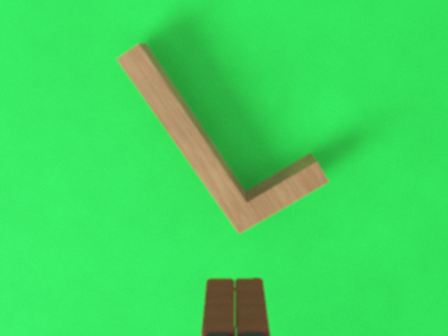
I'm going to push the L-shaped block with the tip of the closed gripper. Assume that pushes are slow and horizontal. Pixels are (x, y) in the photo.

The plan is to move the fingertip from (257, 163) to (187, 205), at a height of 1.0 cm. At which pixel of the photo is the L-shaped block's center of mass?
(220, 154)

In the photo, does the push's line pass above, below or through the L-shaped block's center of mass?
Below it

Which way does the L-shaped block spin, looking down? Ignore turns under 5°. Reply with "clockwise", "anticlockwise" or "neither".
clockwise
